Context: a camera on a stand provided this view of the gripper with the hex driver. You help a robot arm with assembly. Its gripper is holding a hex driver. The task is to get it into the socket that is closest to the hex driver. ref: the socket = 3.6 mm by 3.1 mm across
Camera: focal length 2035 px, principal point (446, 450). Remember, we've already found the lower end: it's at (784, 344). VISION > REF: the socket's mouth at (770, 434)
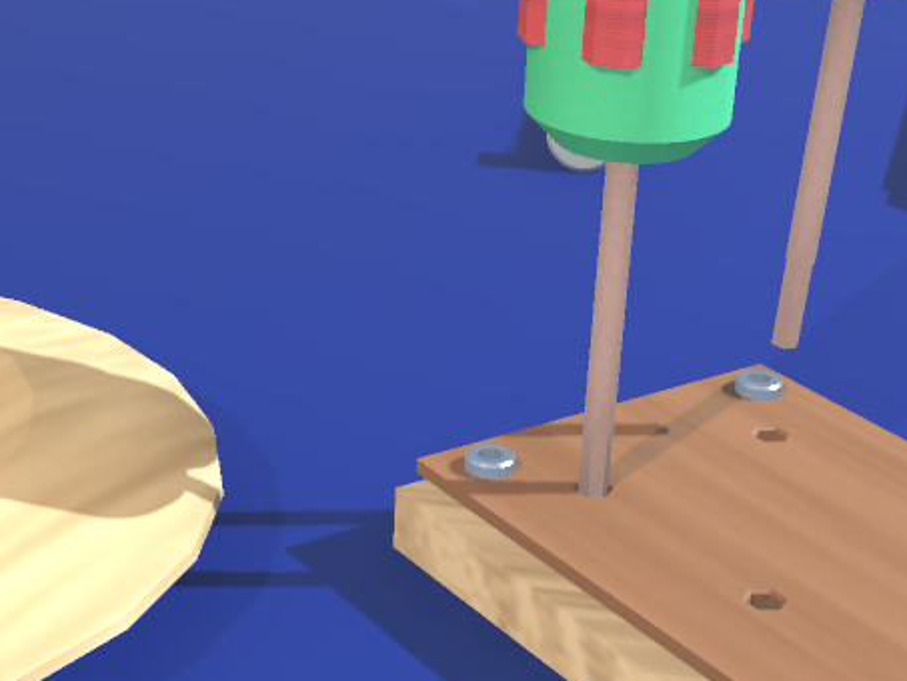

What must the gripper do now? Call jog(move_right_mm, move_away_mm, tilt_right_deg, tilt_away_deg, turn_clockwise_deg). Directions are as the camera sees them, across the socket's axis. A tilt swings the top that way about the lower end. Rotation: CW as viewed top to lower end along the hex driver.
jog(-0.2, -0.8, -3, 2, 9)

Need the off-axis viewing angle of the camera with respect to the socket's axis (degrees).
64°

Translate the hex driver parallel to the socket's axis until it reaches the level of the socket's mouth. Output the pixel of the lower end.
(772, 431)
